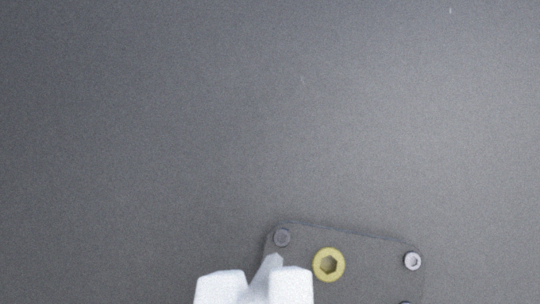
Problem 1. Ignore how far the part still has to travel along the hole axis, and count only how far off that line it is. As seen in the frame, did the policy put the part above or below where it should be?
Above
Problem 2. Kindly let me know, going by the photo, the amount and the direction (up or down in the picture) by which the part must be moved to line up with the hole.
Down, 3.8 mm
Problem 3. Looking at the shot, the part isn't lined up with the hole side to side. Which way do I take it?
Right
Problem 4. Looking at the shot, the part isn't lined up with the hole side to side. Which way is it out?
Left
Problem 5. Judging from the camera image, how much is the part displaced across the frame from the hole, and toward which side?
17.1 mm toward the left
